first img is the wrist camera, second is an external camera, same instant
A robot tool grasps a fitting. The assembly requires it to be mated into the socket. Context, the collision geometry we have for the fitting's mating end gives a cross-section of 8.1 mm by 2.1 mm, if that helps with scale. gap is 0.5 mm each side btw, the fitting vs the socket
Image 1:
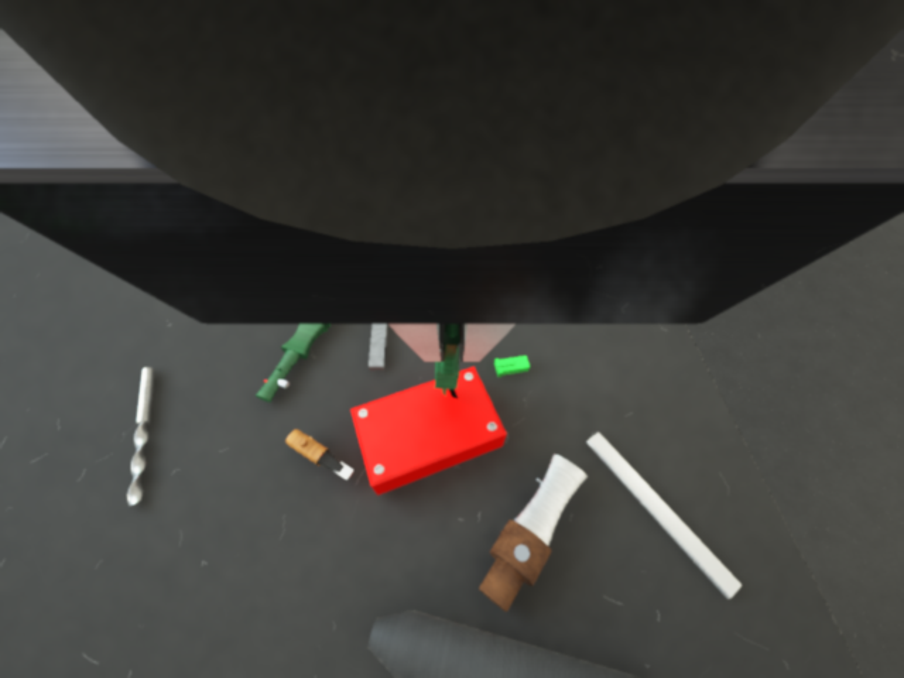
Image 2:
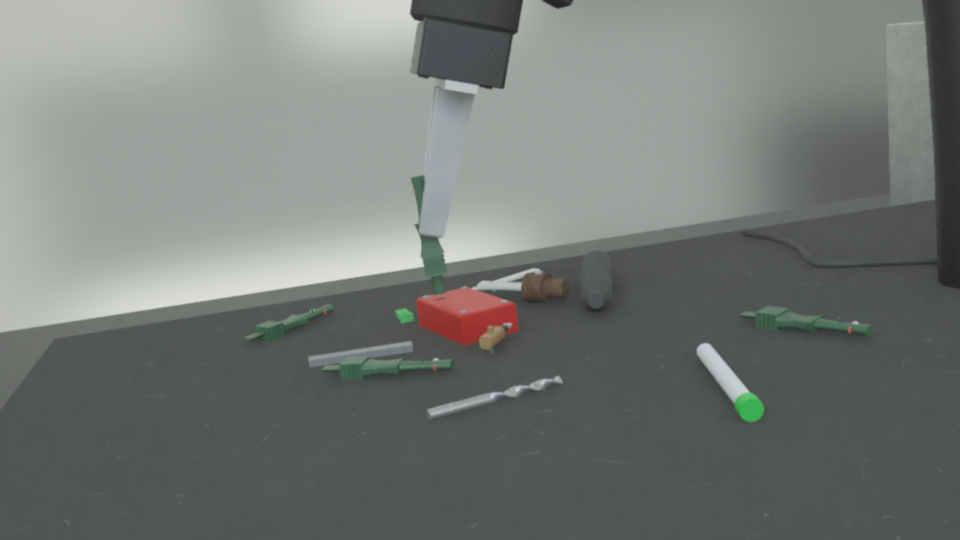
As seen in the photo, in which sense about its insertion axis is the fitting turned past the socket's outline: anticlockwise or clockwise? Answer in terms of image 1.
clockwise
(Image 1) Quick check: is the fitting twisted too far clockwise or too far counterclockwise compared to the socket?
clockwise
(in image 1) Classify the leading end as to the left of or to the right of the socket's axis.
left
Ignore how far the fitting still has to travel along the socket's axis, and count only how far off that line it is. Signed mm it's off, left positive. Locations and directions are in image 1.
4.4 mm
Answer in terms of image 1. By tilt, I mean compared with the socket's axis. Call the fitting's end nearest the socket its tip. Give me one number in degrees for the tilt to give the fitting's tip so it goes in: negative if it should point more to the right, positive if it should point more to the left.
-5°
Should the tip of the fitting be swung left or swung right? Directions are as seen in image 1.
It should be swung right.
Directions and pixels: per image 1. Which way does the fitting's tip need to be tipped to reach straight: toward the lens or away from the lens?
Away from the lens, by 3°.
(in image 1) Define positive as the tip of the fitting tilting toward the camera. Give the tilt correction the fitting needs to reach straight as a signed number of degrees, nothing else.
-3
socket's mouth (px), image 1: [452, 391]
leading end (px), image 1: [444, 389]
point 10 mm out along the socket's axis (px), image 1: [452, 383]
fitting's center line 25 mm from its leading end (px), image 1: [447, 362]
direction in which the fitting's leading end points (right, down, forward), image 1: [-0.08, 0.60, 0.80]
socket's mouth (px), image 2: [439, 299]
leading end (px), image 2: [440, 294]
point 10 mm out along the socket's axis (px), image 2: [437, 285]
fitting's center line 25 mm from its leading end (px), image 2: [433, 258]
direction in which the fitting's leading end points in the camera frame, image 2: [0.18, 0.97, 0.14]
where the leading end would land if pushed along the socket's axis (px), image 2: [441, 300]
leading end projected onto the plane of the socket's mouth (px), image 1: [444, 393]
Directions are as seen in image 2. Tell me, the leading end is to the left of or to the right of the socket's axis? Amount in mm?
0.9 mm right
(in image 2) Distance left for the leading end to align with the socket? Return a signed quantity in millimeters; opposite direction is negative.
0.9
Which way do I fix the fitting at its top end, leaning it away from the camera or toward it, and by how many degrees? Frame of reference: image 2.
Toward the camera, 4°
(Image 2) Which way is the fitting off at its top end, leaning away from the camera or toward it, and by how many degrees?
Away from the camera, 4°
